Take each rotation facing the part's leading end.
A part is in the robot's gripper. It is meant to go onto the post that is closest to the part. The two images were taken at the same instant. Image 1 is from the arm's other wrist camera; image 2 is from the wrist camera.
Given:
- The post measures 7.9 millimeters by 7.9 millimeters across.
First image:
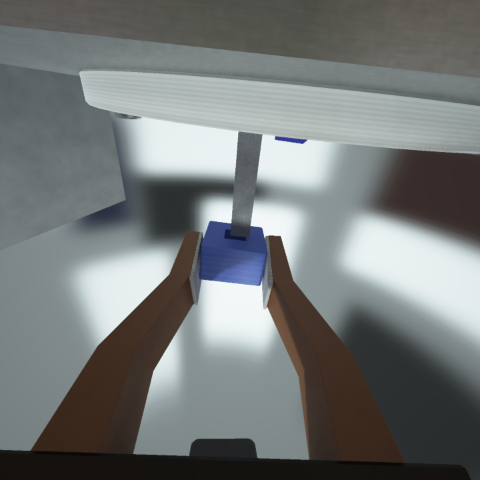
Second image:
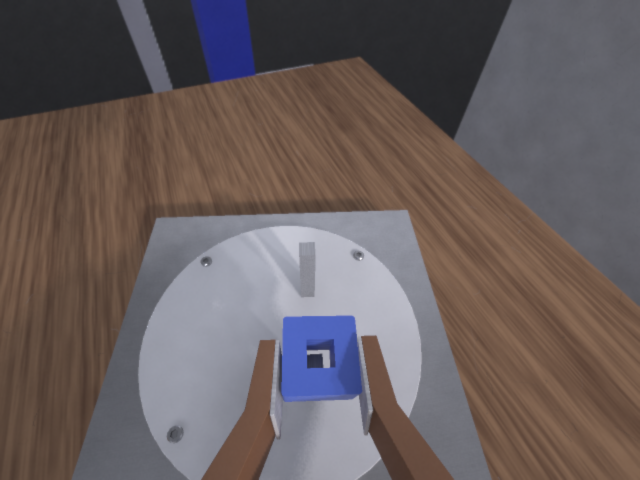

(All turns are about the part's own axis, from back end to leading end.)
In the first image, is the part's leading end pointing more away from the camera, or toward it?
Toward

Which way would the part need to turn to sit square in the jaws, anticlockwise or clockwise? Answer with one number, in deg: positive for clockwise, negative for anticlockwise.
0

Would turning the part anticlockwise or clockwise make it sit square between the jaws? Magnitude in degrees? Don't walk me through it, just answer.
0 degrees
